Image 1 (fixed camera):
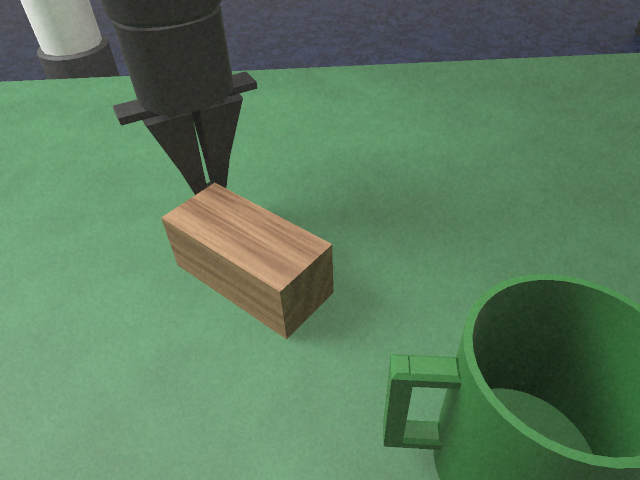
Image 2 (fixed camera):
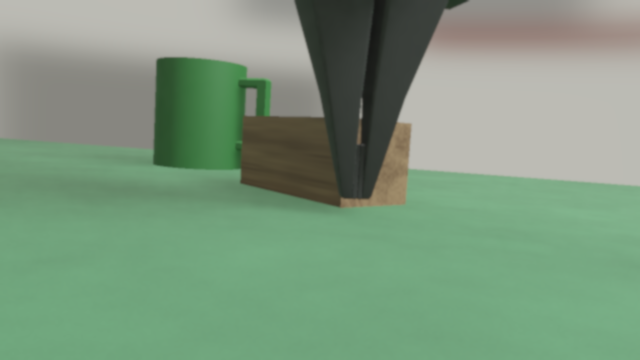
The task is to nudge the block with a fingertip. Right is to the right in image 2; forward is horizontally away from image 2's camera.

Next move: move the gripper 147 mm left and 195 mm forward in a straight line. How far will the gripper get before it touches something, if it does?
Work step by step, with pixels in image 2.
Path of the gripper's tip: (354, 198) to (172, 159)
Height above the table: 8 mm to 8 mm
After 12 mm, a finger hits the block at (346, 117).
Answer: About 12 mm
